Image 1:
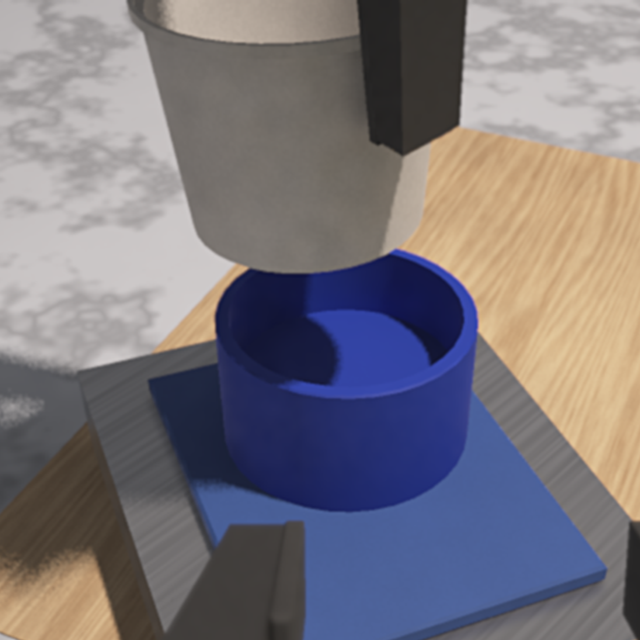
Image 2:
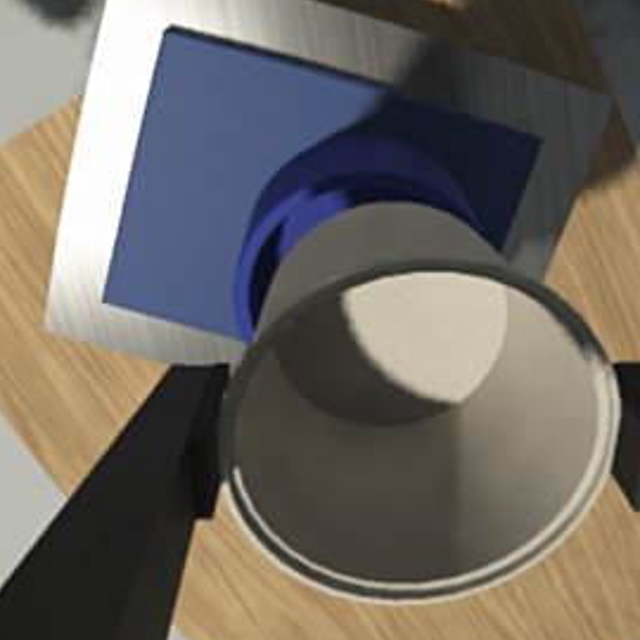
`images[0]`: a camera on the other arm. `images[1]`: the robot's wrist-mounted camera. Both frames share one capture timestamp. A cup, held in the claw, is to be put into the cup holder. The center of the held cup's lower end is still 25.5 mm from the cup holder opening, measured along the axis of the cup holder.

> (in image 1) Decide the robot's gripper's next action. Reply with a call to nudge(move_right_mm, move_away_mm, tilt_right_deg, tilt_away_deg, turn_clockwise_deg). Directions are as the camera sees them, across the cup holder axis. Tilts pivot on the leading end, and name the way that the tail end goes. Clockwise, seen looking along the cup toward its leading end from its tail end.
nudge(7.5, 2.1, 2, -1, 0)
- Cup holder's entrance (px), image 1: (346, 312)
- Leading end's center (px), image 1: (308, 211)
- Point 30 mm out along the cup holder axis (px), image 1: (346, 184)
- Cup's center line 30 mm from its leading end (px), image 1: (297, 59)
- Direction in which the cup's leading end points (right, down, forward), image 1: [0.03, 0.76, 0.65]
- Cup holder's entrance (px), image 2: (366, 300)
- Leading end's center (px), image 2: (389, 321)
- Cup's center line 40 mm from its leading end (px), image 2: (420, 442)
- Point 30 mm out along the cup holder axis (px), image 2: (373, 370)
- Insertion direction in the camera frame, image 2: [0.00, -0.39, 0.92]
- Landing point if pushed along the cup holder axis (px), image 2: (381, 268)
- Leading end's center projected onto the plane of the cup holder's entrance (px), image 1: (310, 318)
